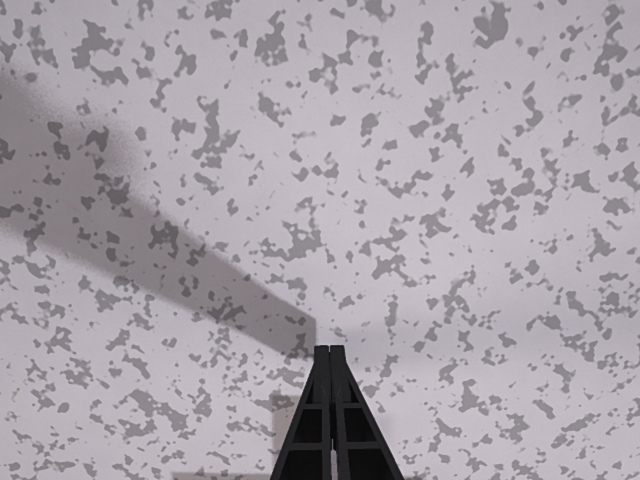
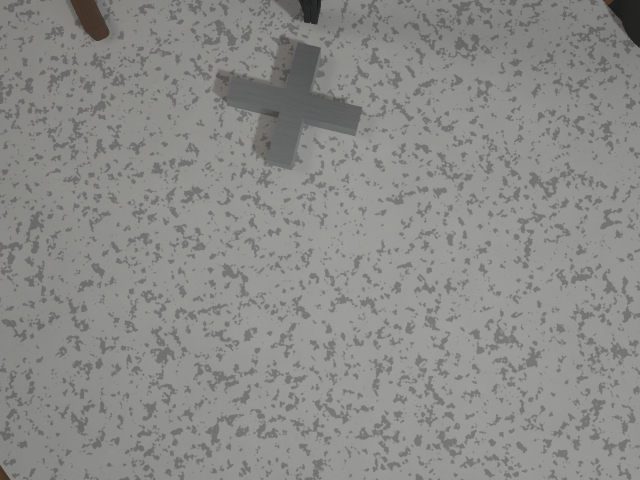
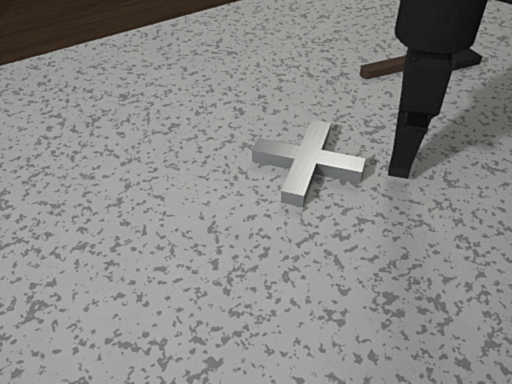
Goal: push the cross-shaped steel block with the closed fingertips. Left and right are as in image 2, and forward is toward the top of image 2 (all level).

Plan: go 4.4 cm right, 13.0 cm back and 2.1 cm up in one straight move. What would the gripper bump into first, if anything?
The cross-shaped steel block
